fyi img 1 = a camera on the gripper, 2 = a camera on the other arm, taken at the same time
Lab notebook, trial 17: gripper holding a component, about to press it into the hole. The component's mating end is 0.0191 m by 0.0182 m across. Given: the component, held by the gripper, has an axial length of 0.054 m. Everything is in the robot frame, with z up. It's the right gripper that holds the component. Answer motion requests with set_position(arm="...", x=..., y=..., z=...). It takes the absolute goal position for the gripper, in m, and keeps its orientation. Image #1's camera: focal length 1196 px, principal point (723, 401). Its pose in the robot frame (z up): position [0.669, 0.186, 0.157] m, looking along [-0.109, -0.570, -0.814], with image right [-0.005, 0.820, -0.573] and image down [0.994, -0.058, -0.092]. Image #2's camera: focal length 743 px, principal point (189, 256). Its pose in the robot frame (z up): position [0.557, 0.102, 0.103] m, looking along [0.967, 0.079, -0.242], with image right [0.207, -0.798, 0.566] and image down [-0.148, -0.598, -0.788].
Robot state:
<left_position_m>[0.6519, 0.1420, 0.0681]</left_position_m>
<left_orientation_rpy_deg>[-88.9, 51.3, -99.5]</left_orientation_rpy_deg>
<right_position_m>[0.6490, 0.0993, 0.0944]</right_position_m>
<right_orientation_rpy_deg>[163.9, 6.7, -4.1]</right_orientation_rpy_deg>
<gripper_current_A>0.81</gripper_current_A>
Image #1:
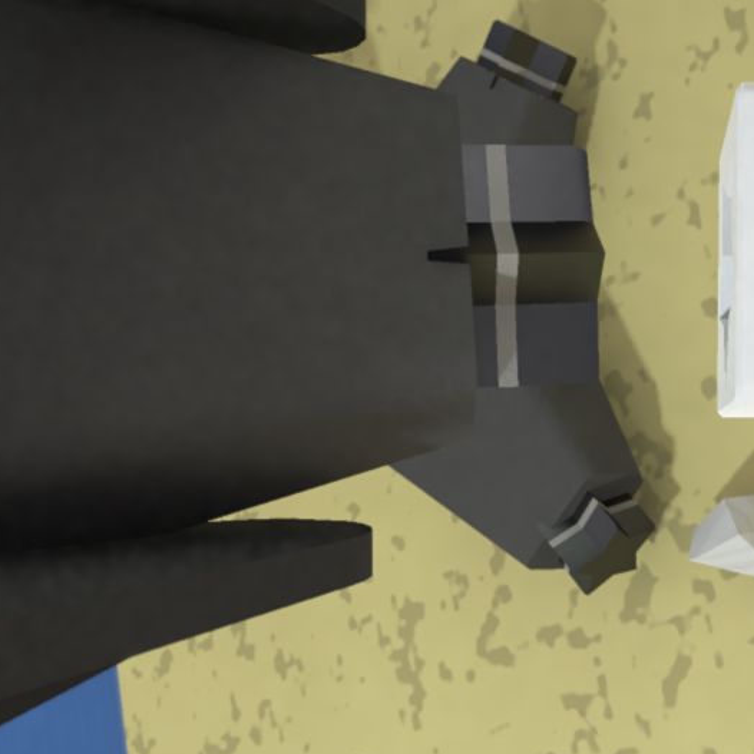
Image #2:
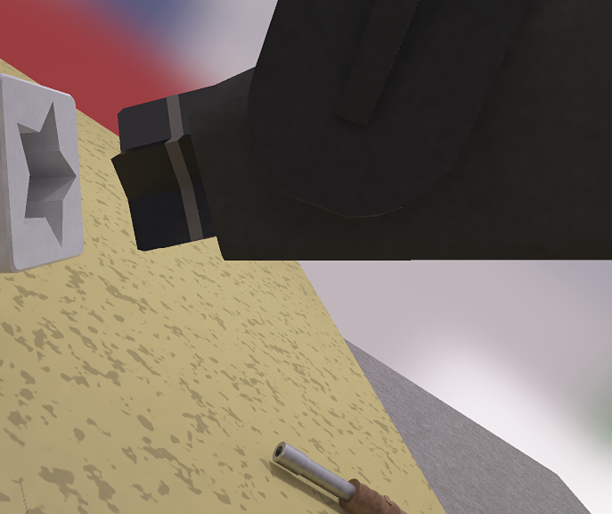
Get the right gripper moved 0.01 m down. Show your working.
Now at [0.6490, 0.0993, 0.0944]
Move by [0.0000, 0.0000, -0.0100]
x: 0.6490 + 0.0000 = 0.6490
y: 0.0993 + 0.0000 = 0.0993
z: 0.0944 - 0.0100 = 0.0844
Answer: set_position(arm="right", x=0.6490, y=0.0993, z=0.0844)
